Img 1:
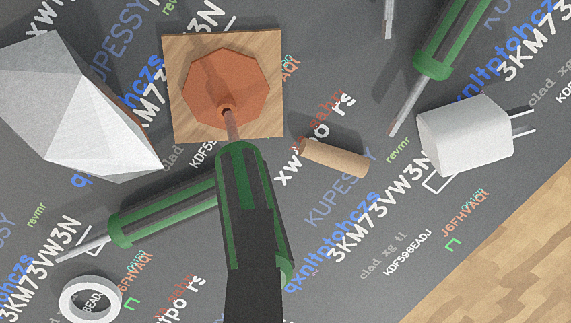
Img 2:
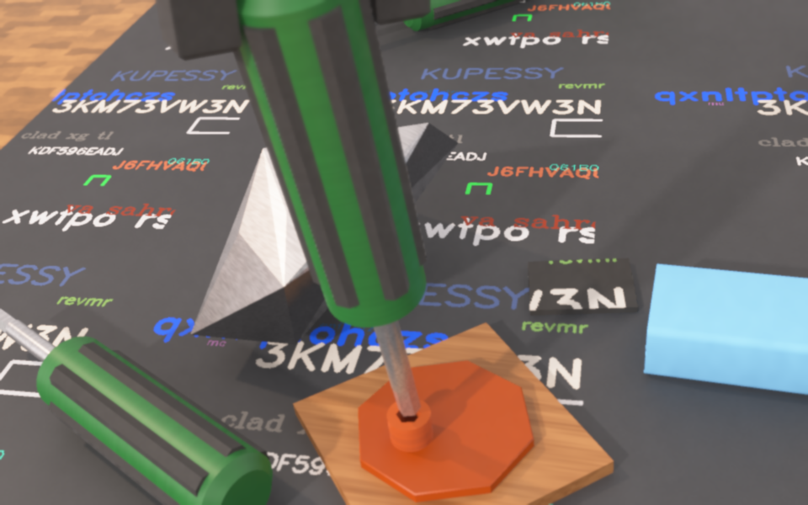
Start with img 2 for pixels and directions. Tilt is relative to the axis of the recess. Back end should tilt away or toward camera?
away

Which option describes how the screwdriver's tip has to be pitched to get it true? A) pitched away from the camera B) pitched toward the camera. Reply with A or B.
B

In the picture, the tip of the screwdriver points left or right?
right

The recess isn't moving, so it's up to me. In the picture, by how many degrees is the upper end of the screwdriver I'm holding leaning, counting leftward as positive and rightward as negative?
5°

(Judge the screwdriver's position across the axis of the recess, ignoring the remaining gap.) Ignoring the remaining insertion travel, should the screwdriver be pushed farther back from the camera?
Yes.

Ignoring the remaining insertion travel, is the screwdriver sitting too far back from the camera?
No.
